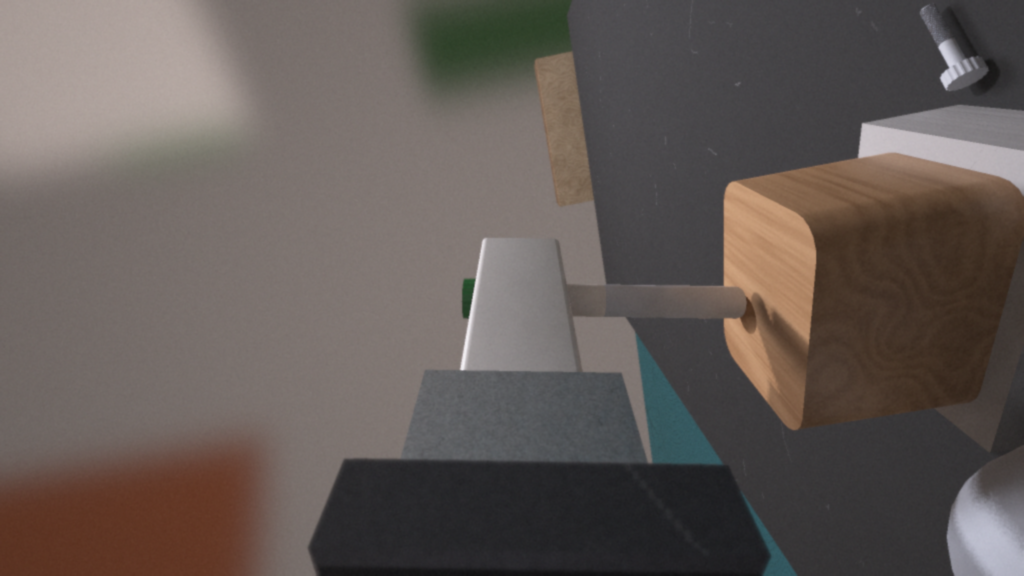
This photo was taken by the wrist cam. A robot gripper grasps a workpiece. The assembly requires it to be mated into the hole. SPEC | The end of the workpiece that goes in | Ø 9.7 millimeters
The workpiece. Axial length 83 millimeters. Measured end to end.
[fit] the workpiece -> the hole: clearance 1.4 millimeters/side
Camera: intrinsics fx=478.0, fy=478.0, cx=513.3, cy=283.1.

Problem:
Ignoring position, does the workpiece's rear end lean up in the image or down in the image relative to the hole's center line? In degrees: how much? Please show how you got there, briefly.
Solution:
Tip at [739, 302]
50 mm back along its center line: [572, 300]
If it were straight, that would be at [574, 331]
The difference has a component of 30.1 px up in the image
At about 3.3 px/mm, that's 30.1 / 3.3 = 9.1 mm
Its rear end leans asin(9.1 / 50) = 10° that way, so its tip points down in the image
Answer: 10 degrees up
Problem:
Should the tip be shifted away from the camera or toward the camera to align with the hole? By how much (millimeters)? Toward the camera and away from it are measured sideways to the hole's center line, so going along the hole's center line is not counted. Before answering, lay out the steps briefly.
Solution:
Tip at [739, 302], hole at [747, 314]
Gap along the axis ≈ 5.0 mm
Pushed straight in, it lands at [756, 299]
Its miss has a component of 12.3 px toward the camera
Scale that way ≈ 1.35 px/mm
Offset = 12.3 / 1.35 = 9.1 mm
Answer: 9.1 mm away
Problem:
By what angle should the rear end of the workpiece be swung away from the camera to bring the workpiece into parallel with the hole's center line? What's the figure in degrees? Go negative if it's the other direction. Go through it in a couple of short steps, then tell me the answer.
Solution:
If it were straight, the workpiece would be seen about 69° from end-on
It's seen about 65° from end-on
Its rear end leans 69 - 65 = 4° toward the camera, so its tip points away from the camera
Answer: 4
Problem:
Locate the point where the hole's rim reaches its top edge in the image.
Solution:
[742, 295]
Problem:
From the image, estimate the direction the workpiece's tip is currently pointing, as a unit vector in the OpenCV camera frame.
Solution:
[1.00, 0.01, -0.01]
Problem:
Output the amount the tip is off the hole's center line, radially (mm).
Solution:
10.0
